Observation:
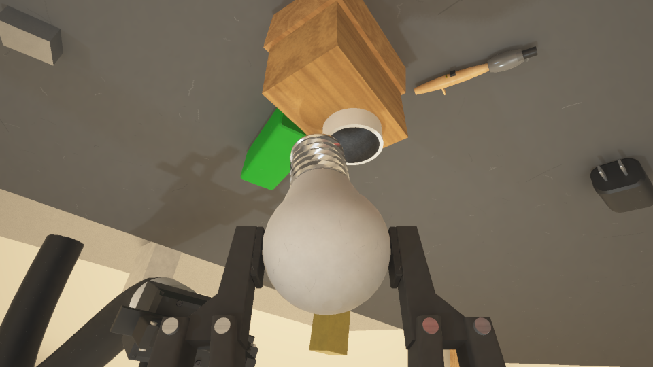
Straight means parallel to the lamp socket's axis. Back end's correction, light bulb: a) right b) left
b
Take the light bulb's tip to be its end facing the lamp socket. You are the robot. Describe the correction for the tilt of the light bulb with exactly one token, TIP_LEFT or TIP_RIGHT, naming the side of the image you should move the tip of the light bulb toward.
TIP_RIGHT
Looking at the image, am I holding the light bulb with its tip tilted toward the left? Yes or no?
Yes
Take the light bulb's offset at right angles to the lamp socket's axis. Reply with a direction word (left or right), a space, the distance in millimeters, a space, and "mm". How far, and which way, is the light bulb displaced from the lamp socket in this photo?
left 18 mm
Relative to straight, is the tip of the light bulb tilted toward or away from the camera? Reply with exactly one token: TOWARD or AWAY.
AWAY
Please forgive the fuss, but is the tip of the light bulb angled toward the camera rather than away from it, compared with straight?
No
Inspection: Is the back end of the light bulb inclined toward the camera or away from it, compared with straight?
The back end is inclined 12° toward the camera.
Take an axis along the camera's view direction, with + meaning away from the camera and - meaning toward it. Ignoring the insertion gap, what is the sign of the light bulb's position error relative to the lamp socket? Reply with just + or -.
-
